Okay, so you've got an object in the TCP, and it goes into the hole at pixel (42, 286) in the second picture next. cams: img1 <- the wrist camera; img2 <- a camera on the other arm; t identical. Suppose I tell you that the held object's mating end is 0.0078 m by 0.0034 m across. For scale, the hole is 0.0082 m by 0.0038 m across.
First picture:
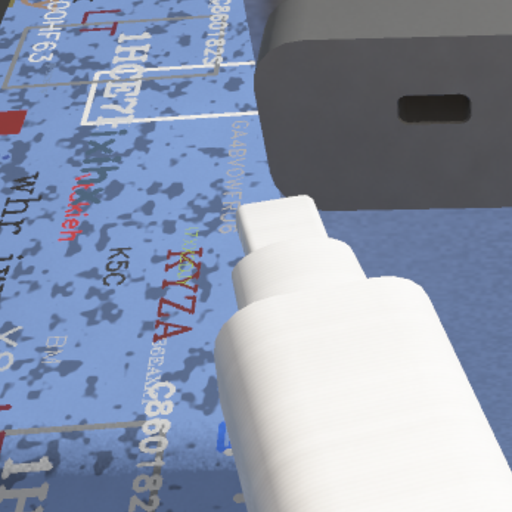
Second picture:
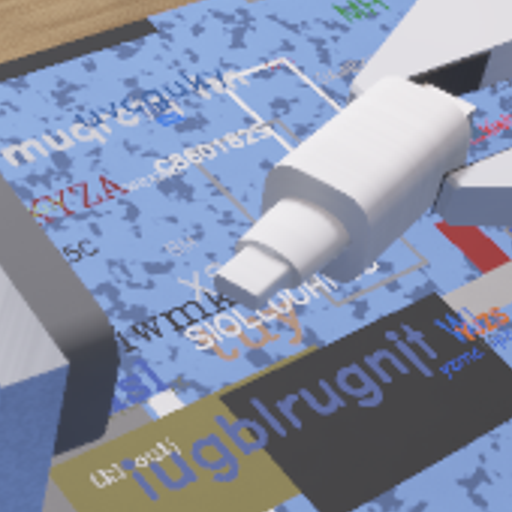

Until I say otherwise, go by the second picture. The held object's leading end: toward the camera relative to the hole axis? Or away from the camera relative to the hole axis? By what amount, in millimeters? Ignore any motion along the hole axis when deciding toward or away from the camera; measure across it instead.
12.7 mm toward
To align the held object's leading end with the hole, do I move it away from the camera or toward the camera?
away
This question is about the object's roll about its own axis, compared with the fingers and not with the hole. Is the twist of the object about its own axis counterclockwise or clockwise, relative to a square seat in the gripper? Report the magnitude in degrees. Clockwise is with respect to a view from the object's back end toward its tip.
6° clockwise
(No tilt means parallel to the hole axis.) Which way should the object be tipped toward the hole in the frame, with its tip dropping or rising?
rising
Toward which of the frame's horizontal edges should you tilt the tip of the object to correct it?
Toward the top edge
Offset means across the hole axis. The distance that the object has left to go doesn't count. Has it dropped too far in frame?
Yes
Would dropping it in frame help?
No
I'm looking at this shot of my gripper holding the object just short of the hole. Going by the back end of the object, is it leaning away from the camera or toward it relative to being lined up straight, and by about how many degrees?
Away from the camera, 12°
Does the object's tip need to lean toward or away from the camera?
It needs to lean away from the camera.
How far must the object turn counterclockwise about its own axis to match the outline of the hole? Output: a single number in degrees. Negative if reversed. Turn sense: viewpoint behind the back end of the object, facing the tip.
6
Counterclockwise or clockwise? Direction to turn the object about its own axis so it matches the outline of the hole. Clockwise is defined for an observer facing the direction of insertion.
counterclockwise
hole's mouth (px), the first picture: [434, 109]
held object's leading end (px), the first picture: [274, 212]
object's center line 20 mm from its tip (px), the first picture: [325, 356]
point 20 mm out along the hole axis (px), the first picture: [431, 227]
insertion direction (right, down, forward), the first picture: [0.01, -0.73, 0.68]
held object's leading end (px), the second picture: [235, 292]
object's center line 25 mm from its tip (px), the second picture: [331, 208]
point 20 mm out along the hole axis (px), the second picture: [160, 246]
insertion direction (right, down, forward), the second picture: [-0.89, 0.27, -0.36]
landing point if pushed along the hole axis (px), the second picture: [101, 341]
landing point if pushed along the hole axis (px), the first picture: [296, 81]
